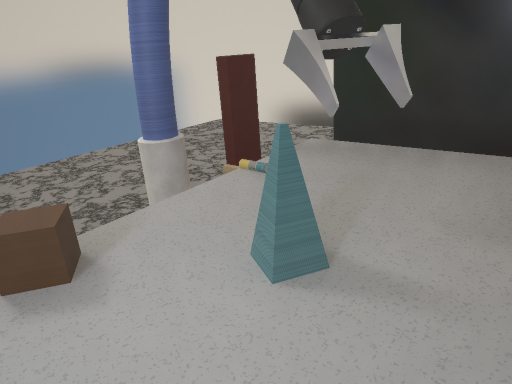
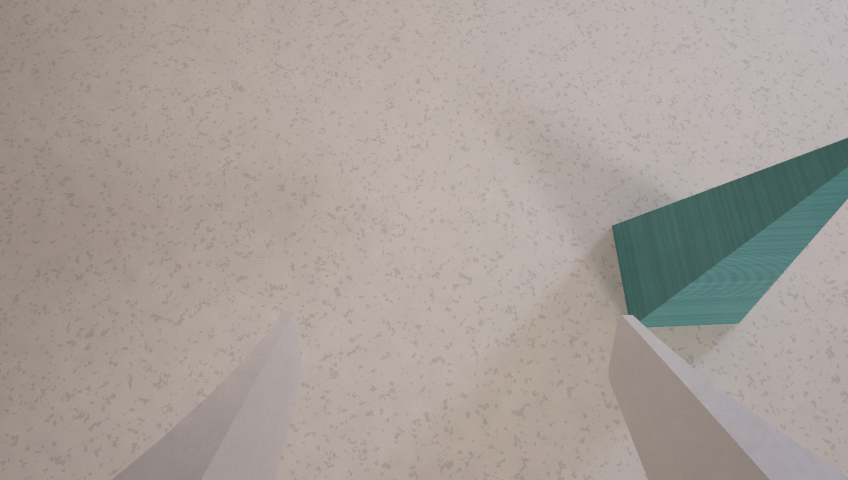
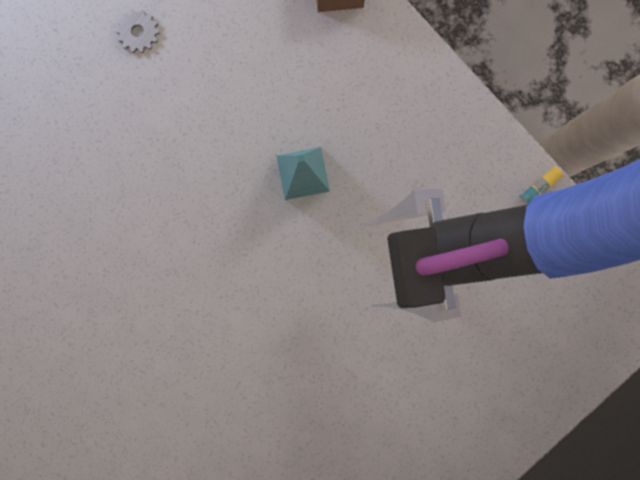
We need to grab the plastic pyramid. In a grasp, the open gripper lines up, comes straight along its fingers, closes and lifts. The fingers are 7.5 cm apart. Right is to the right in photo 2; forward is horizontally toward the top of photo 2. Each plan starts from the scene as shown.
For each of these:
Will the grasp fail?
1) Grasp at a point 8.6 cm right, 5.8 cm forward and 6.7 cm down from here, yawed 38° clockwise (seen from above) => Yes.
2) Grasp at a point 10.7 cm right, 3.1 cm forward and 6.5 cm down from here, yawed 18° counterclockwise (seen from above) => Yes.
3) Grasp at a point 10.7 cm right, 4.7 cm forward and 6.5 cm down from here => No.
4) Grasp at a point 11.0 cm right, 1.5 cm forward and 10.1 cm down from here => Yes.
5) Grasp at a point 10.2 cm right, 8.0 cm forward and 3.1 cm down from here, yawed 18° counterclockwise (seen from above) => No.
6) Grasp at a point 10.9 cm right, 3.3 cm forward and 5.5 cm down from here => Yes.
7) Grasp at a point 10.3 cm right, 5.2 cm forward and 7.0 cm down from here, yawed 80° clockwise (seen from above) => No.
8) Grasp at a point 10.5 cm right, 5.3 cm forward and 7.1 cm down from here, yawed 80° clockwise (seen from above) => No.
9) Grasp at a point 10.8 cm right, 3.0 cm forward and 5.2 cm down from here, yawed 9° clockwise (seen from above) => Yes.
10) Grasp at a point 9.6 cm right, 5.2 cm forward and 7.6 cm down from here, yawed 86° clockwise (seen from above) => No.
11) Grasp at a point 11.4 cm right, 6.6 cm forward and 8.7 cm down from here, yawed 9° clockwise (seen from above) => No.
